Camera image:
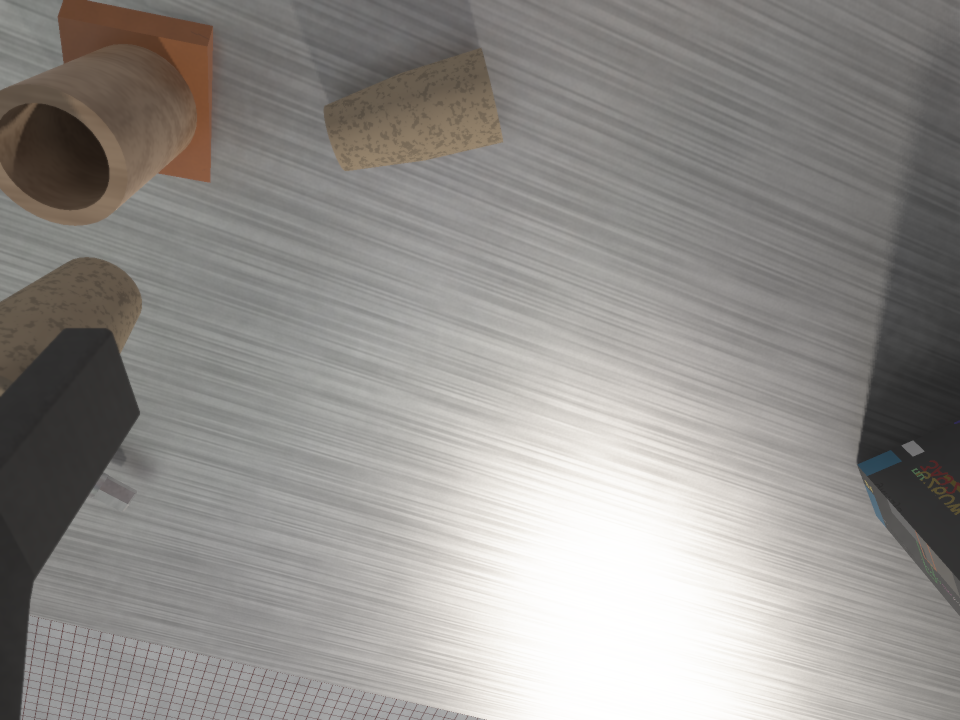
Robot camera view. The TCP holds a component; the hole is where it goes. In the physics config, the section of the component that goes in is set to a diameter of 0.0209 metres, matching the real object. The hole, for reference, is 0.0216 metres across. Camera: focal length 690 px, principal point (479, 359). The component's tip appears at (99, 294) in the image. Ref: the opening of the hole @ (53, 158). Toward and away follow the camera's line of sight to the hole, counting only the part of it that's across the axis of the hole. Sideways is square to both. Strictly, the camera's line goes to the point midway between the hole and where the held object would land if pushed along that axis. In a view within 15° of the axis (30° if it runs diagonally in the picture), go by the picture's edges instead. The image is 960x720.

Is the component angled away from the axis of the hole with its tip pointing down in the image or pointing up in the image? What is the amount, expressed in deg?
0°
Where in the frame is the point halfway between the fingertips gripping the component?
(9, 373)
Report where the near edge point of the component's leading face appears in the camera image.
(126, 273)
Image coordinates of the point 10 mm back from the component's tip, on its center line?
(75, 320)
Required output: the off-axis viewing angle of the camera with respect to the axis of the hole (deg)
34
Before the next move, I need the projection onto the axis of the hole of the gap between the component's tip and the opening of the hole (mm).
18.7
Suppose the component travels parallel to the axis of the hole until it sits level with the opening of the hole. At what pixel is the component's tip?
(137, 253)
